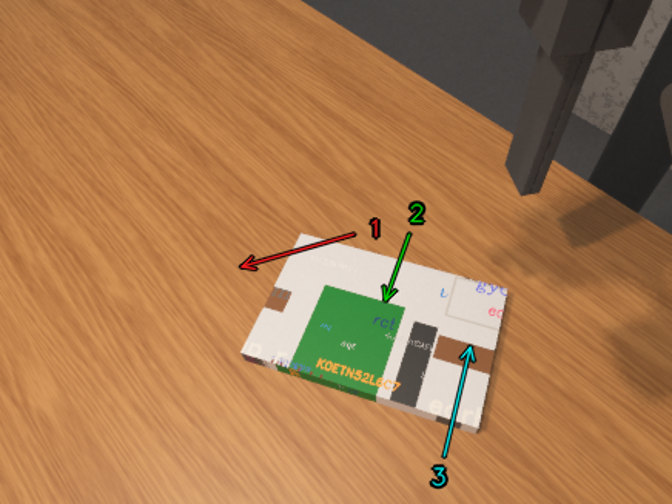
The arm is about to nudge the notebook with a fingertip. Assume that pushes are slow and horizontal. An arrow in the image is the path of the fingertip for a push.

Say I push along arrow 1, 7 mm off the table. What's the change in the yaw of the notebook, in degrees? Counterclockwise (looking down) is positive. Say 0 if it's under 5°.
19
